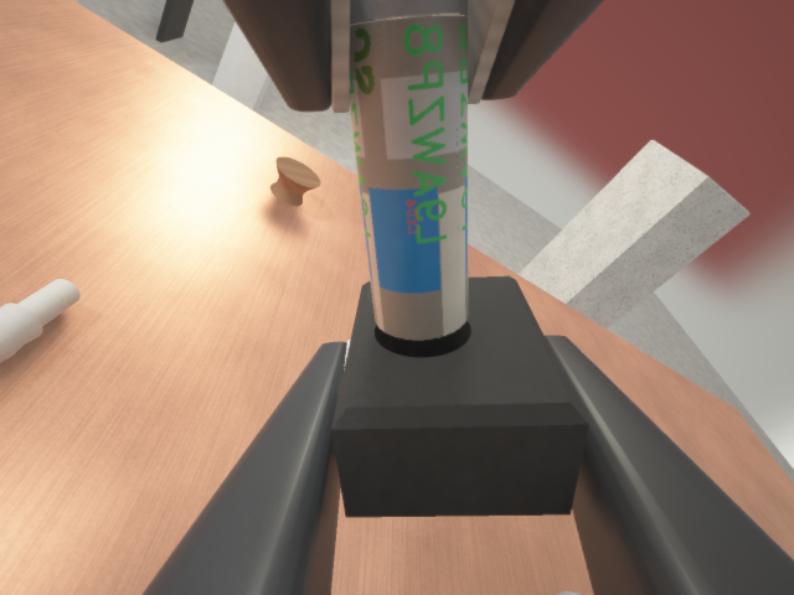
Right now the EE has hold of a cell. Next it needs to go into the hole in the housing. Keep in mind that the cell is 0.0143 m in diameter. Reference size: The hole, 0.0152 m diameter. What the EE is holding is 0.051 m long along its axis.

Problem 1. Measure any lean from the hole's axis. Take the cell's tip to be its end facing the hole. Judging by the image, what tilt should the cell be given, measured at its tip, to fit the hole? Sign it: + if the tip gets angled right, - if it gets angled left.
-2°
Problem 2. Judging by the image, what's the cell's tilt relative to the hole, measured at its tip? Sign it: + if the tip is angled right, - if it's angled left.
2°
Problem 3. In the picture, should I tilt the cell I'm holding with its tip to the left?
Yes
